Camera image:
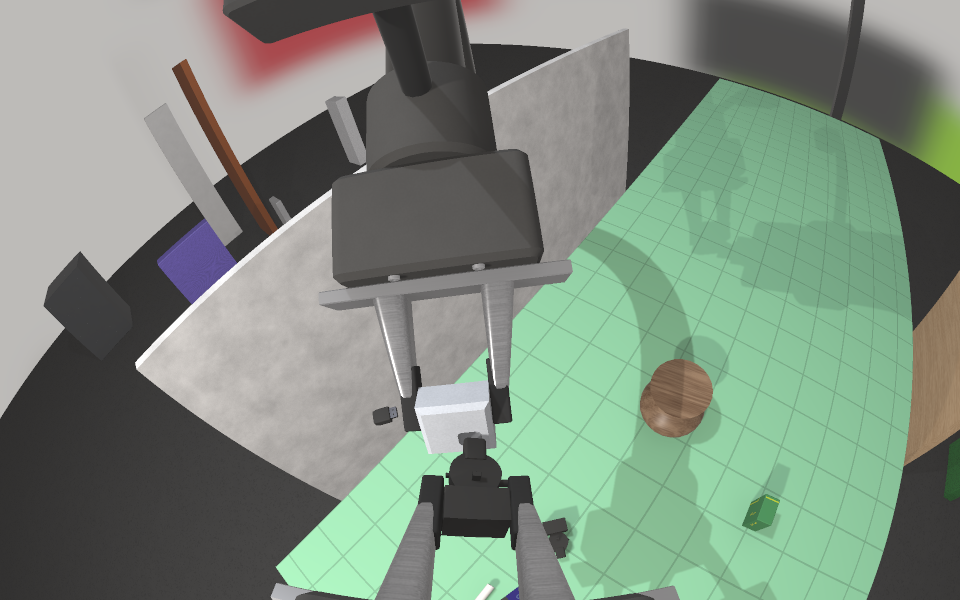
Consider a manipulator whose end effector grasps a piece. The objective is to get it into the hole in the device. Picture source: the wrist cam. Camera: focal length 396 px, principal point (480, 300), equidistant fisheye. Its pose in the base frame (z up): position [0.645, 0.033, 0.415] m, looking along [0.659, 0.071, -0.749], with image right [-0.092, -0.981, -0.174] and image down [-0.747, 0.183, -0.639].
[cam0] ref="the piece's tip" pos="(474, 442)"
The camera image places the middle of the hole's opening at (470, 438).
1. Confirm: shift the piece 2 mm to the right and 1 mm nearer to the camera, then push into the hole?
No. That move goes the wrong way. Tilt the piece's tail end 7° nearer to the camera, pivoting on its tip. Roll it 15° anticlockwise, as seen from its tail end. Shift the piece 2 mm to the left and 1 mm nearer to the camera. Then guide it straight in.
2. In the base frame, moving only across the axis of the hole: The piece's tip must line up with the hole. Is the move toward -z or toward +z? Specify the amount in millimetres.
+z, 1 mm
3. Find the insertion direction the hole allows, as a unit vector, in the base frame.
[0.91, 0.00, -0.42]
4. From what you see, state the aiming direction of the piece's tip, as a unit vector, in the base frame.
[0.95, -0.01, -0.31]
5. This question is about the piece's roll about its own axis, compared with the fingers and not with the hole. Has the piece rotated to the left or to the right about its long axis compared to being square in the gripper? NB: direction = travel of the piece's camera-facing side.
right
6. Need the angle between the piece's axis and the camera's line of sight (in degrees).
51°
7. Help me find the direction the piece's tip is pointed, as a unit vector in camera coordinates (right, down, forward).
[-0.02, -0.51, 0.86]
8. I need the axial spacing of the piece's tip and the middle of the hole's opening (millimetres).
2 mm
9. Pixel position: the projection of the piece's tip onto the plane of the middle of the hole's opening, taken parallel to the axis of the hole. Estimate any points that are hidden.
(474, 439)
